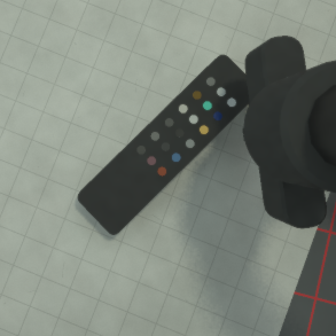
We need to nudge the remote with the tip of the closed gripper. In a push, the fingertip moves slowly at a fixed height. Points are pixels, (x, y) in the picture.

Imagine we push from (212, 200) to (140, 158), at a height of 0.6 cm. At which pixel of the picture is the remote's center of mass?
(167, 143)

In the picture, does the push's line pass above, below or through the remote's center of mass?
Below it

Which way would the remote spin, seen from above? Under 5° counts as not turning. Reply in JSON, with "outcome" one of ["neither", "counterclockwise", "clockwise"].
{"outcome": "clockwise"}
